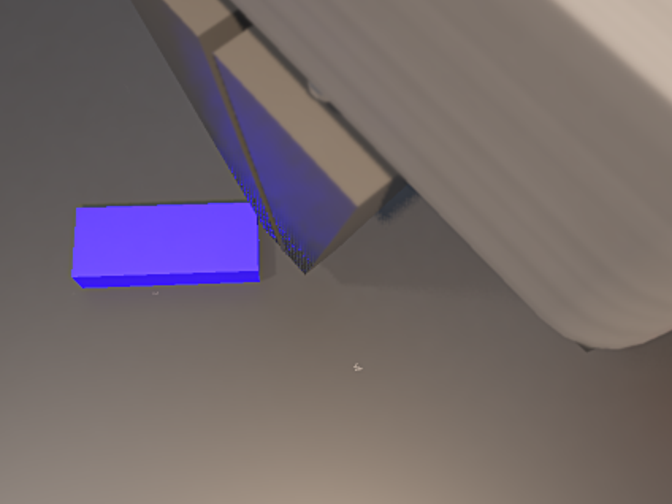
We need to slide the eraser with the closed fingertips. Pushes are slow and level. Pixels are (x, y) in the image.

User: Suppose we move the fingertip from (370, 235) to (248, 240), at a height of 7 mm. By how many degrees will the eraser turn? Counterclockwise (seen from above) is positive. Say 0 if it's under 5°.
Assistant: 0
